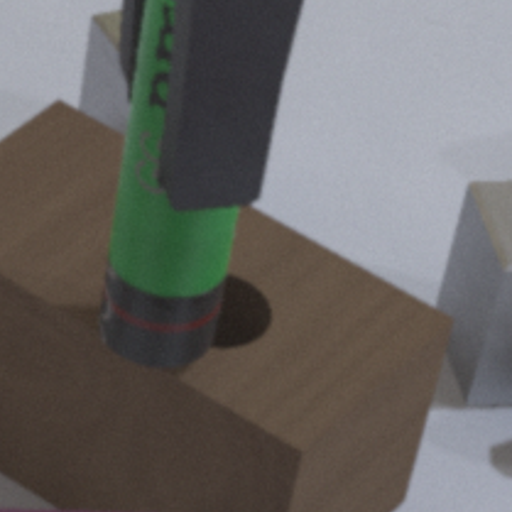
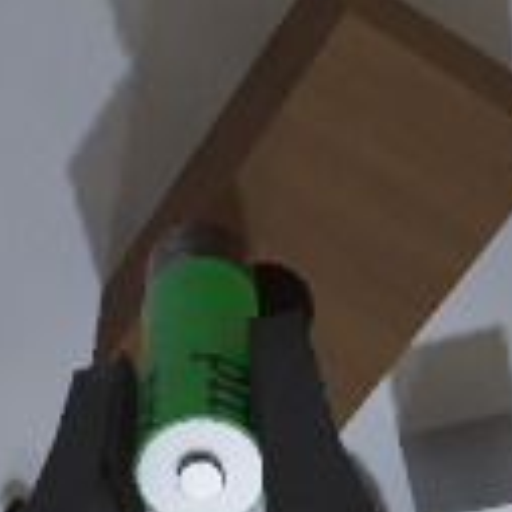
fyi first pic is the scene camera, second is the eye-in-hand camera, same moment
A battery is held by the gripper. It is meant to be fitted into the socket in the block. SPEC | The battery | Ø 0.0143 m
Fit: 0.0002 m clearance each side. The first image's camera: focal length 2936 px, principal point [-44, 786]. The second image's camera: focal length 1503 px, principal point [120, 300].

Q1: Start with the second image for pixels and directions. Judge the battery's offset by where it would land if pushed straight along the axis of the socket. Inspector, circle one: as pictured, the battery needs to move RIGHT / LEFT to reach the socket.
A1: Right

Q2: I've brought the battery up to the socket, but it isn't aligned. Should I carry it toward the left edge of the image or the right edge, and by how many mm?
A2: The right edge, 8 mm

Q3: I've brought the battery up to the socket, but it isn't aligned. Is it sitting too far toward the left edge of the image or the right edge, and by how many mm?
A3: The left edge, 8 mm

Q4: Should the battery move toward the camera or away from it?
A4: away

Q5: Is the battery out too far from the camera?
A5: No

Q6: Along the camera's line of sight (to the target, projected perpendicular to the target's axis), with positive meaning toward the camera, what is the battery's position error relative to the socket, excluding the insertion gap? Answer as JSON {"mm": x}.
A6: {"mm": 7}
